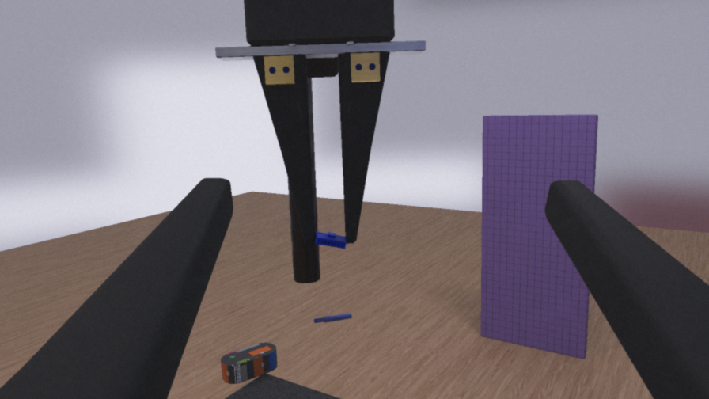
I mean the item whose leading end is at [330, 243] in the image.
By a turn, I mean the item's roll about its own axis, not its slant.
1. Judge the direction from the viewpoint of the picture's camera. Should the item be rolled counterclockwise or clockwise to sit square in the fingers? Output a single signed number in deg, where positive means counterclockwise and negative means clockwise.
13
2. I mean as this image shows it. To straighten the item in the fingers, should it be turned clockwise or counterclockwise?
Counterclockwise
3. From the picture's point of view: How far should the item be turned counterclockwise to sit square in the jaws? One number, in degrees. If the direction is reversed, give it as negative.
13
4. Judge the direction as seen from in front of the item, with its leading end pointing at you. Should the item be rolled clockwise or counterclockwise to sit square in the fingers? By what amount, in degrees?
Counterclockwise, 13 degrees
